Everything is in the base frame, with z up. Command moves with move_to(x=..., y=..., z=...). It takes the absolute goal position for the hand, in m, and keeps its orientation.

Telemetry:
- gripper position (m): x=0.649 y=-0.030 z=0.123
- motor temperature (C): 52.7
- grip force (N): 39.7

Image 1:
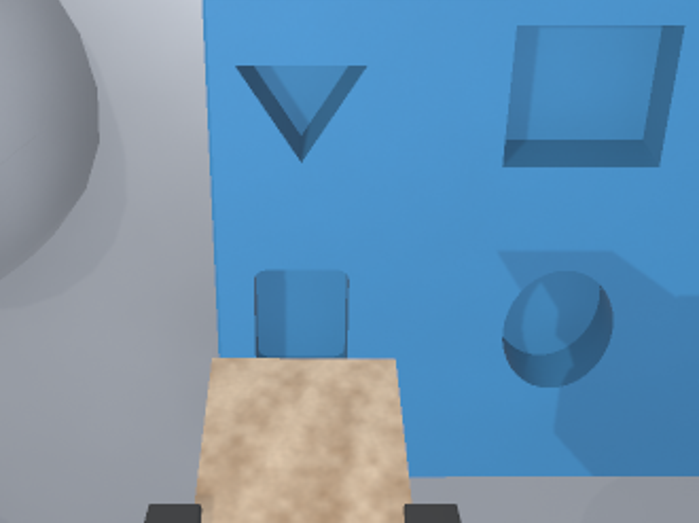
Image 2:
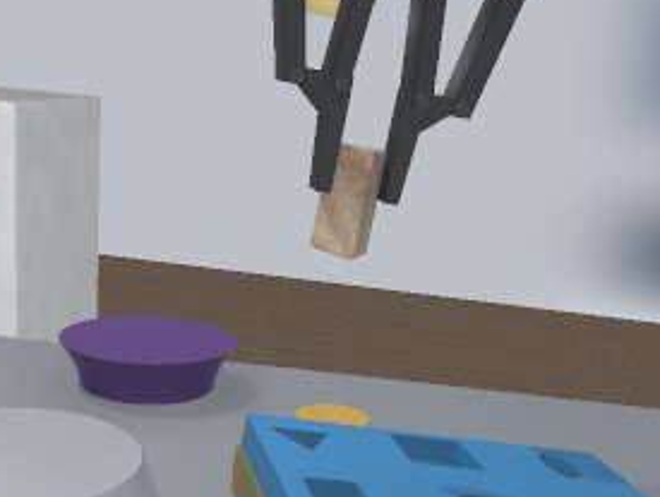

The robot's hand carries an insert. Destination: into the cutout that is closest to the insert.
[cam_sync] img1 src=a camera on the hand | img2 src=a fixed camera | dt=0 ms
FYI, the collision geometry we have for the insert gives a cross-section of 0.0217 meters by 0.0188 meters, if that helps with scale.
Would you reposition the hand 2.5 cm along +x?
move_to(x=0.674, y=-0.030, z=0.123)
